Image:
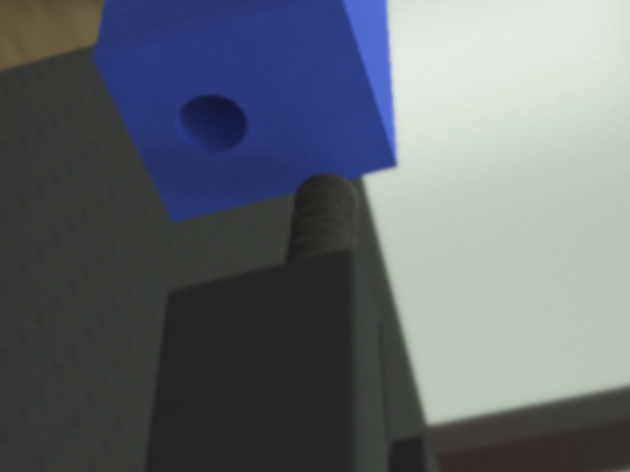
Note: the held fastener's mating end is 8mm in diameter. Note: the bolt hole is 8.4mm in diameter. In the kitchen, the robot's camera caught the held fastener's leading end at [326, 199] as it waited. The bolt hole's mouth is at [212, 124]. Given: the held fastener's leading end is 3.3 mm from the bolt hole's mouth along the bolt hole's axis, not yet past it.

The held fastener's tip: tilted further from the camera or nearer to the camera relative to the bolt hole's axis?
further
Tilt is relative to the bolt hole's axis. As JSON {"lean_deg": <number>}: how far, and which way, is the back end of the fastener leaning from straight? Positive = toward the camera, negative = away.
{"lean_deg": 10}
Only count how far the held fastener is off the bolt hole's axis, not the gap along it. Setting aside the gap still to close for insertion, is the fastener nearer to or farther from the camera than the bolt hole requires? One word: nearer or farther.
farther
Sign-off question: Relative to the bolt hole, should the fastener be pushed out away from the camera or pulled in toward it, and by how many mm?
In toward the camera, 8.1 mm
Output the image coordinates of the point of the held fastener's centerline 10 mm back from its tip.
[322, 240]
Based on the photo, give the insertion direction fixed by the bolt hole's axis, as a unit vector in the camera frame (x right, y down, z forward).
[0.01, -0.73, 0.69]
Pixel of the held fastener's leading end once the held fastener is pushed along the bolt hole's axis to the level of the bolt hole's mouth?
[326, 183]
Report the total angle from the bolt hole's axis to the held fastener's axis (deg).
11
